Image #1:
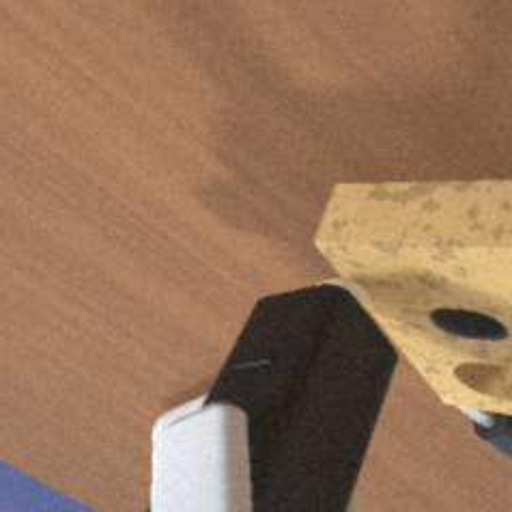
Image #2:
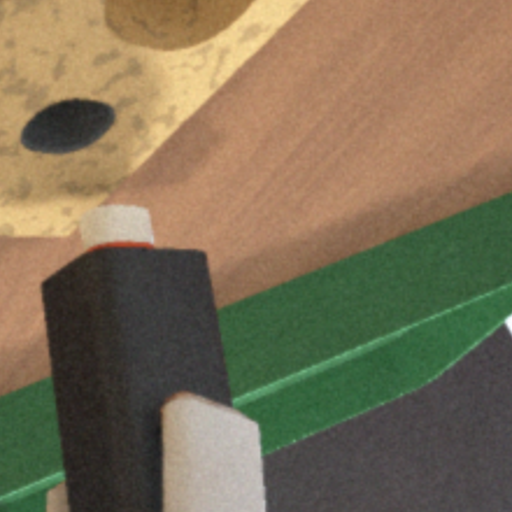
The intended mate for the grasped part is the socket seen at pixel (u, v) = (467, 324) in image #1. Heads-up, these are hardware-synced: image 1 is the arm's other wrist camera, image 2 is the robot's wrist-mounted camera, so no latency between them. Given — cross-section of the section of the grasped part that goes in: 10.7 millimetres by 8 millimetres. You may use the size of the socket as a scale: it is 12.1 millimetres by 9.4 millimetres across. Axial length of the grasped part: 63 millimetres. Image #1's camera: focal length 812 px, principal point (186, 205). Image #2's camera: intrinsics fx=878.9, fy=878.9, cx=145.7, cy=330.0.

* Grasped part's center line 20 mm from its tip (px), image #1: (301, 386)
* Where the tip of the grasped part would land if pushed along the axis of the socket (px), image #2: (104, 194)
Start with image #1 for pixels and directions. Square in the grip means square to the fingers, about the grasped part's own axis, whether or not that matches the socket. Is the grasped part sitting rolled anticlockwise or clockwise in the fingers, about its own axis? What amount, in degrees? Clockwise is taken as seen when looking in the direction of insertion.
7.1° anticlockwise
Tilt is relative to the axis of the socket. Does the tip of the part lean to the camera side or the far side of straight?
It leans to the far side, by 15.9°.
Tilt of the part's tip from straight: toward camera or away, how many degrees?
Away, 15.9°
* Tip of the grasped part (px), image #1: (340, 295)
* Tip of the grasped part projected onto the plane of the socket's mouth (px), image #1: (347, 278)
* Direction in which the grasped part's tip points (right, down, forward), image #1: [0.43, -0.63, 0.64]
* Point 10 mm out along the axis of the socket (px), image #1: (453, 377)
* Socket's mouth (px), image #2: (68, 127)
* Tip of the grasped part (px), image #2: (114, 215)
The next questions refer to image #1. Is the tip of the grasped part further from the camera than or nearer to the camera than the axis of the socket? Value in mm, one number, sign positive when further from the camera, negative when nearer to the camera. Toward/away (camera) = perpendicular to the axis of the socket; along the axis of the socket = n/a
-2.8
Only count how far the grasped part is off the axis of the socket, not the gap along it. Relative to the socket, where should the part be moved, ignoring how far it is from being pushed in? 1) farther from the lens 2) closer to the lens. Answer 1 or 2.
1
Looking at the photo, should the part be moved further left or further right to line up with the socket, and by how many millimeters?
Further right, 21.4 mm
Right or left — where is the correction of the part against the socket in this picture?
Right
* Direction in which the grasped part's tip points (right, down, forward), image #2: [-0.15, -0.97, 0.20]
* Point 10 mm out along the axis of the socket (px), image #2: (99, 193)
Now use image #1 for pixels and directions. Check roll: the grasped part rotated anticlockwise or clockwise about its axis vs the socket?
Anticlockwise
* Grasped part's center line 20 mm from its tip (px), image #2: (134, 346)
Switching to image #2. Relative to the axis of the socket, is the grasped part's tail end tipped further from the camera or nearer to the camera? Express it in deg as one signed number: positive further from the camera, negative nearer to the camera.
4.4
